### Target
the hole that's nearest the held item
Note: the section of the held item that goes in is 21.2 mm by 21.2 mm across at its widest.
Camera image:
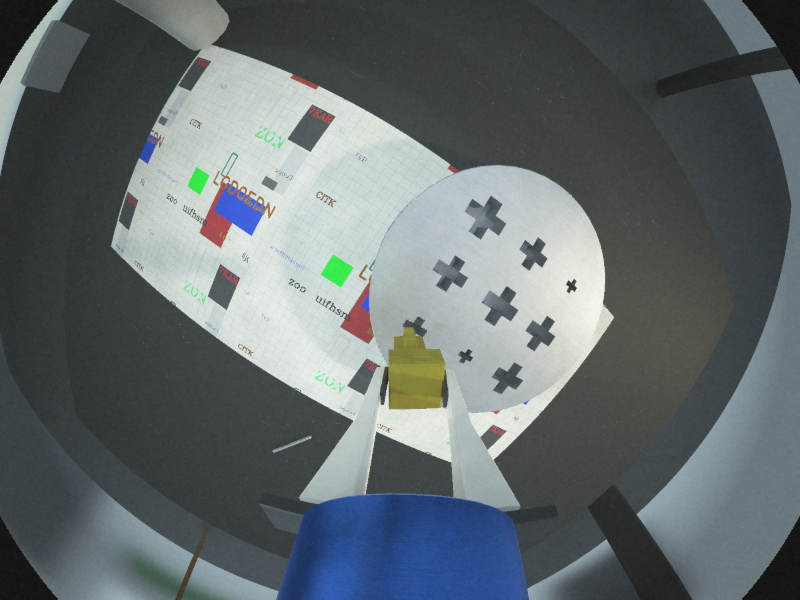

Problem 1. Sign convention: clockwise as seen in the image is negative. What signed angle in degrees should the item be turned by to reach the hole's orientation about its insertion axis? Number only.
-30.4
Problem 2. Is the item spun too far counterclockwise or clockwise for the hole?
Counterclockwise
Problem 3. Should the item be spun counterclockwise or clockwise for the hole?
Clockwise
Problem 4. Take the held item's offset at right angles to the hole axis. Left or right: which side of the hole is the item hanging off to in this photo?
left
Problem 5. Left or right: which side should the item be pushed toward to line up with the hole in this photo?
right
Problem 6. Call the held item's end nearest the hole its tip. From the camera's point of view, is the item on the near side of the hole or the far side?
The near side.
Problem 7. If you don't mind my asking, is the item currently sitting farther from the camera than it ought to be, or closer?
closer
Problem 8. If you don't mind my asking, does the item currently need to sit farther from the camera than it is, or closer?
farther
